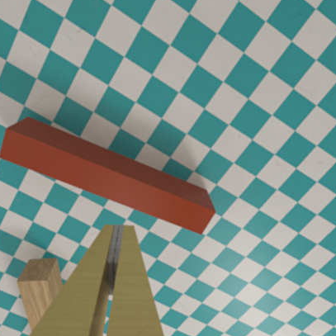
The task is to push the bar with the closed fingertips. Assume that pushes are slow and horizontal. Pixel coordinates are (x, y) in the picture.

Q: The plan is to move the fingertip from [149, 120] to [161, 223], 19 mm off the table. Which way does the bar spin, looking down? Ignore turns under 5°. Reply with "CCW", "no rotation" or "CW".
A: CW
